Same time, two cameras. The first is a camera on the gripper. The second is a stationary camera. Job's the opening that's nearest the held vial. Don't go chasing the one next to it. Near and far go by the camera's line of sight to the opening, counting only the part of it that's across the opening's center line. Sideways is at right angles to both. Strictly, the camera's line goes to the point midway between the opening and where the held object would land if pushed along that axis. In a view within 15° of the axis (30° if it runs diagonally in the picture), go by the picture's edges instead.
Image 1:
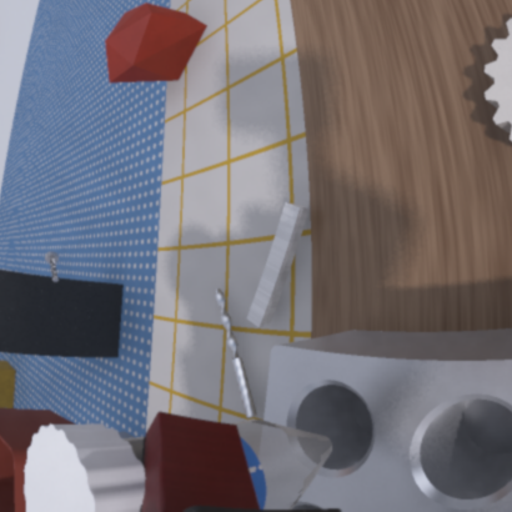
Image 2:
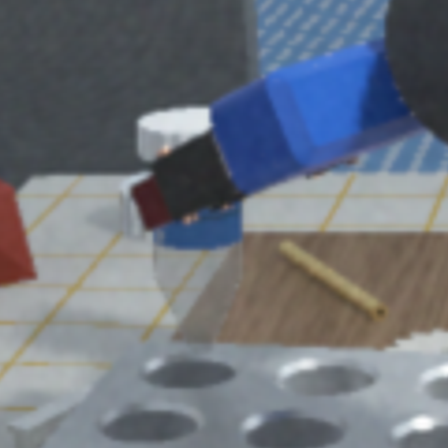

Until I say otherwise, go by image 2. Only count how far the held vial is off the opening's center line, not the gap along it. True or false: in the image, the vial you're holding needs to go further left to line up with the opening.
True
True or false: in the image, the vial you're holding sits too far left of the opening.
False
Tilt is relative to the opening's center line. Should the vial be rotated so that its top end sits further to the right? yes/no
no
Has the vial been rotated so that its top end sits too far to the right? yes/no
yes
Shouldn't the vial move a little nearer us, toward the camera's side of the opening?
No
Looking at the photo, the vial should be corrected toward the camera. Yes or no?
No
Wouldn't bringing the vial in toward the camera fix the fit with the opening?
No
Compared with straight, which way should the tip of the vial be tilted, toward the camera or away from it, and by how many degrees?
Away from the camera, 2°
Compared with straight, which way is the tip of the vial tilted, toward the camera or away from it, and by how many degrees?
Toward the camera, 2°
